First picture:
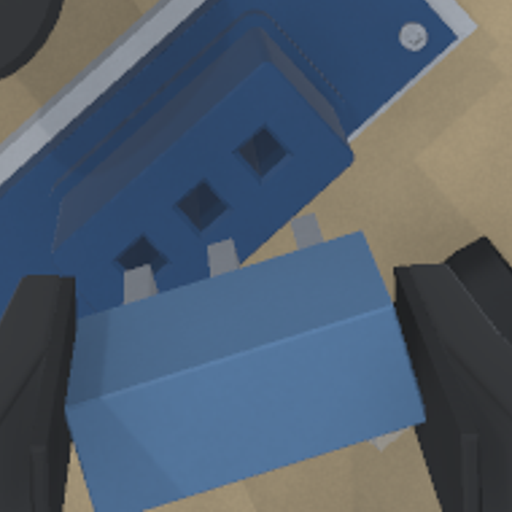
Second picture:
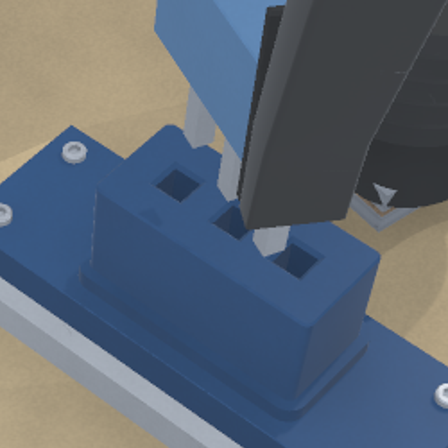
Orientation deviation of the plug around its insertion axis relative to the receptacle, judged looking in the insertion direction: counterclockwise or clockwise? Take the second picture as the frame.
clockwise
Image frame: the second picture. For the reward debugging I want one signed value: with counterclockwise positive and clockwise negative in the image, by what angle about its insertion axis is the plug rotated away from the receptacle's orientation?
-25°
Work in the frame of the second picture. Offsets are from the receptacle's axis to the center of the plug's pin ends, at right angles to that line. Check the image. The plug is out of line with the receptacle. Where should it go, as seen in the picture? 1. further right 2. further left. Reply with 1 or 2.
1
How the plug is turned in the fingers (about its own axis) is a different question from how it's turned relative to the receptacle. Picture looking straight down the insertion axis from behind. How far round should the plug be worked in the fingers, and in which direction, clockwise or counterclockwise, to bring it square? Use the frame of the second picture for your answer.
15° clockwise
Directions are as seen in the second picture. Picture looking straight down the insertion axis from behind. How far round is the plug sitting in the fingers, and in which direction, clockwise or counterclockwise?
15° counterclockwise
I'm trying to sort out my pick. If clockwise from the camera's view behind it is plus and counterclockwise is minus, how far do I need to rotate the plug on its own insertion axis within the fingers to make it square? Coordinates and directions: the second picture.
15°
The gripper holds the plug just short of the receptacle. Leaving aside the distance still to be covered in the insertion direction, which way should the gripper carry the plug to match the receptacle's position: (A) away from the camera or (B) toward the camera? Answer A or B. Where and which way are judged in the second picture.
A
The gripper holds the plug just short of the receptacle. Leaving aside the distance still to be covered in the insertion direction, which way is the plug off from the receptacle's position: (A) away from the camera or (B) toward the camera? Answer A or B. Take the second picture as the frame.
B
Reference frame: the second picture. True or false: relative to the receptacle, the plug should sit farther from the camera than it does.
True
